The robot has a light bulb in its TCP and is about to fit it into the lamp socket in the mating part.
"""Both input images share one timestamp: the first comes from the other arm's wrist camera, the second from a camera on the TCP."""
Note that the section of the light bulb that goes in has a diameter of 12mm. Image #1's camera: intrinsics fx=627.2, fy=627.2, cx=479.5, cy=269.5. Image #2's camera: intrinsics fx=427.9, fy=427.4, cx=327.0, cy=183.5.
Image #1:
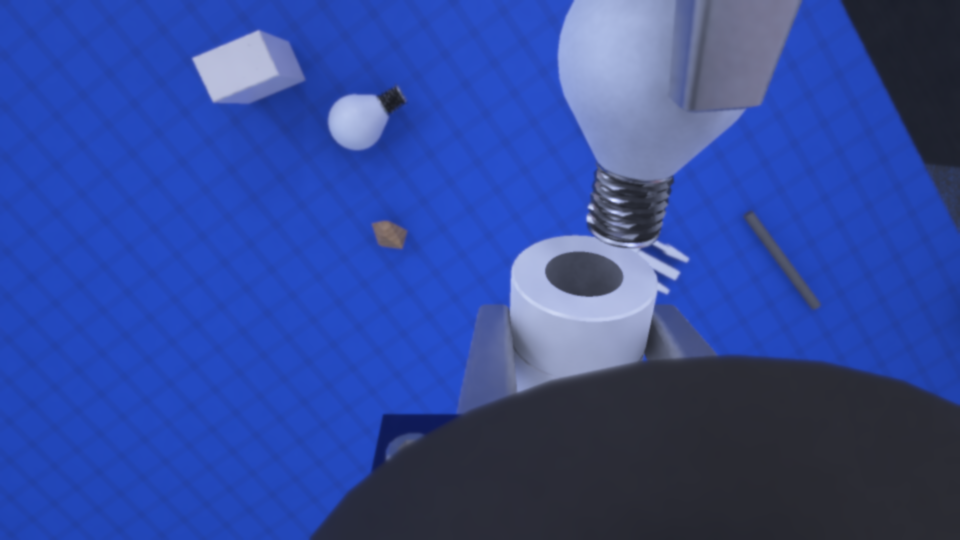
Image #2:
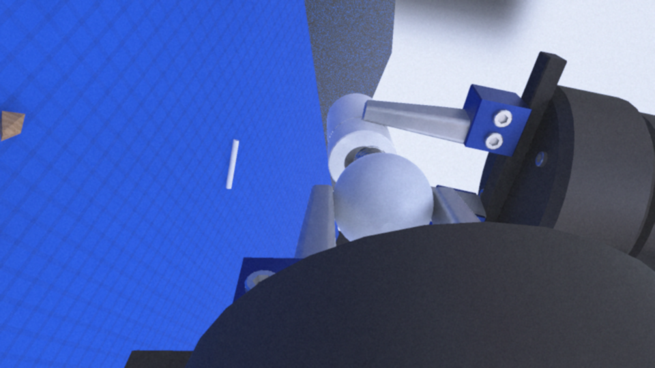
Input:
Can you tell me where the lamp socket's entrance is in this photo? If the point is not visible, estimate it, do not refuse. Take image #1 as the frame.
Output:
[583, 273]
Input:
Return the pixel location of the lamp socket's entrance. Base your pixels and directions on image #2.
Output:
[362, 163]
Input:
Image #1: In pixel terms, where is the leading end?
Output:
[622, 230]
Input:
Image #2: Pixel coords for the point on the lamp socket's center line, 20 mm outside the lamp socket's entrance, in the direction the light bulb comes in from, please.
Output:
[368, 191]
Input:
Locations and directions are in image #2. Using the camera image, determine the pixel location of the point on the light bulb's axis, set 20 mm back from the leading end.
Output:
[378, 189]
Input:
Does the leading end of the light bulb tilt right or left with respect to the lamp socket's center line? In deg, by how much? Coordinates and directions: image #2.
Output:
1 deg left
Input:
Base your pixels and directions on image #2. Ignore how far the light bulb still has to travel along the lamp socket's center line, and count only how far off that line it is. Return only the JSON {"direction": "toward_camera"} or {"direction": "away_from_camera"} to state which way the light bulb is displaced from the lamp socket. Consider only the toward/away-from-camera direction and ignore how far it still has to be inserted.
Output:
{"direction": "toward_camera"}
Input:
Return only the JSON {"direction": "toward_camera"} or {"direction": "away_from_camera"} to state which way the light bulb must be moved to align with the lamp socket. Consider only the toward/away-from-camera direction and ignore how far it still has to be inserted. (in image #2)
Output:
{"direction": "away_from_camera"}
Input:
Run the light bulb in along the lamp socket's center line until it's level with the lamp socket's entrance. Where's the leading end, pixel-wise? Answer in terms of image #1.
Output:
[615, 275]
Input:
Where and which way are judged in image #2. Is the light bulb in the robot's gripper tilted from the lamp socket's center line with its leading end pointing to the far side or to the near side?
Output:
far side
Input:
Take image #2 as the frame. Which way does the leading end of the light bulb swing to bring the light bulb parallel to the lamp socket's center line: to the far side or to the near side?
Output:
near side
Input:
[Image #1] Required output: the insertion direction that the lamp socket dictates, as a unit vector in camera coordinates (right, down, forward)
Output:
[0.00, 0.82, 0.58]
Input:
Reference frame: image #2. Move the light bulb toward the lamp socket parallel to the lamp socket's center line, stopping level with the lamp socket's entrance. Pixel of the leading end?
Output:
[368, 150]
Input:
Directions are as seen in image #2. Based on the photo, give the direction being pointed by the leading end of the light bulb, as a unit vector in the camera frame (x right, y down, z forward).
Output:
[-0.02, -0.44, 0.90]
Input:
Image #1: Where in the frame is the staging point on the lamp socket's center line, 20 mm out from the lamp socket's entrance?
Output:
[596, 165]
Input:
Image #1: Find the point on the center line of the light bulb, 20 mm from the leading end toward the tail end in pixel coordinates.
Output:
[647, 109]
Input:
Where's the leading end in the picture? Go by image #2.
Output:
[370, 162]
